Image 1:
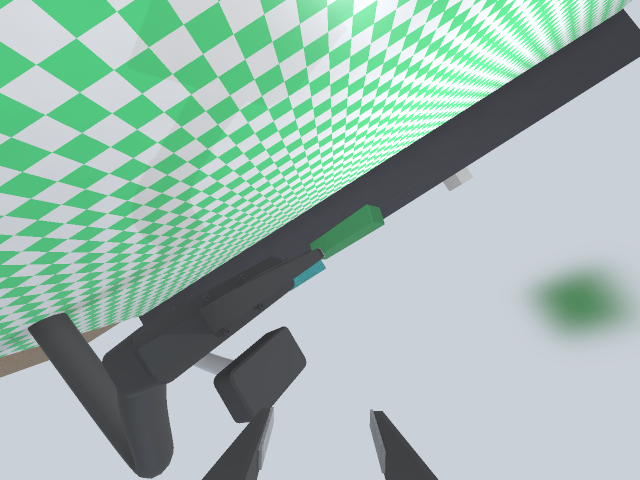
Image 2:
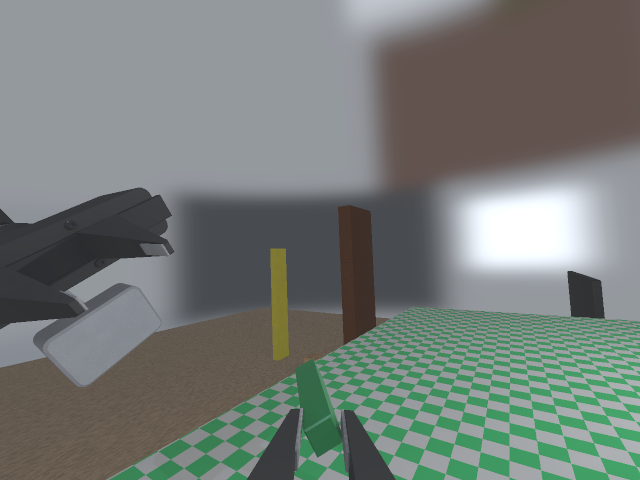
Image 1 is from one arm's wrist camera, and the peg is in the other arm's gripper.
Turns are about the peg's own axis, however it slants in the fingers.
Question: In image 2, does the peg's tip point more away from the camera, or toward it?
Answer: away
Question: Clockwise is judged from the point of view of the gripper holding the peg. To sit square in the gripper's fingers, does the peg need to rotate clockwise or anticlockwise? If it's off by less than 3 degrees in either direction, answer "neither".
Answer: clockwise
